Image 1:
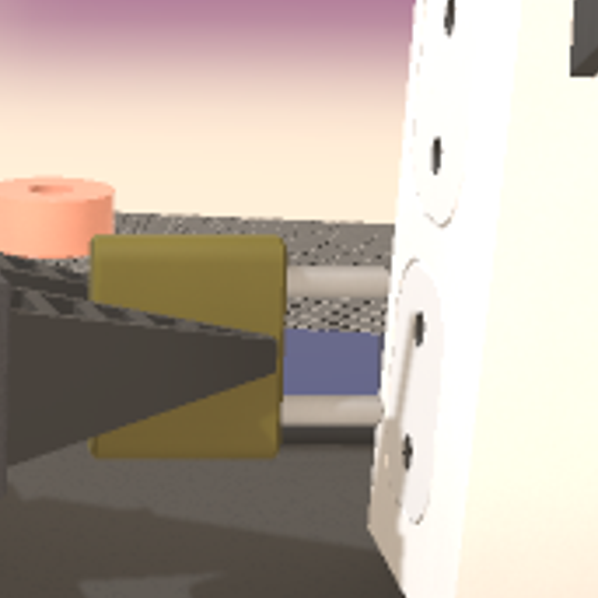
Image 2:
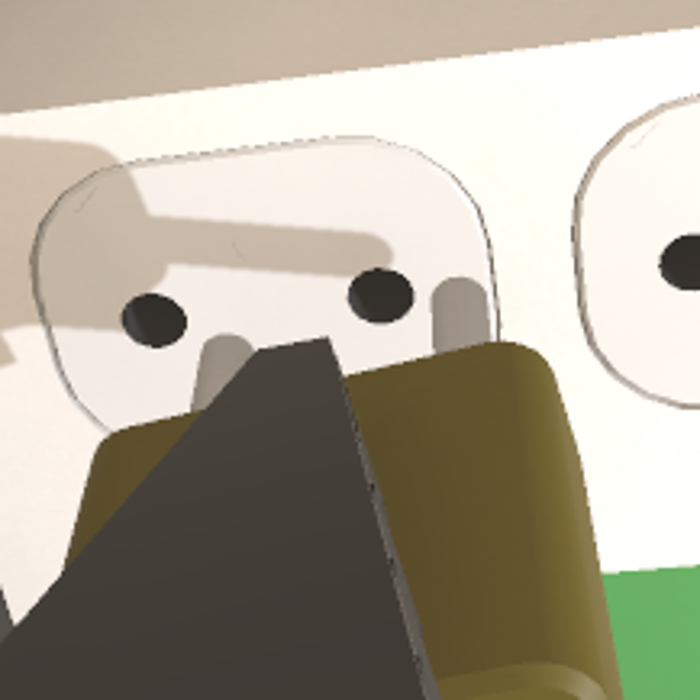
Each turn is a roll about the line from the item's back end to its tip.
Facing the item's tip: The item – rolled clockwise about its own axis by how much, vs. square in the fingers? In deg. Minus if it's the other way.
4
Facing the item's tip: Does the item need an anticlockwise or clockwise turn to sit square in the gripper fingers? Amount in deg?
anticlockwise, 4°
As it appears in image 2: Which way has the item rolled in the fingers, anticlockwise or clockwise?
anticlockwise
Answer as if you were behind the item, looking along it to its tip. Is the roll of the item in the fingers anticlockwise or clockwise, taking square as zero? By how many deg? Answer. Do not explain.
anticlockwise, 4°
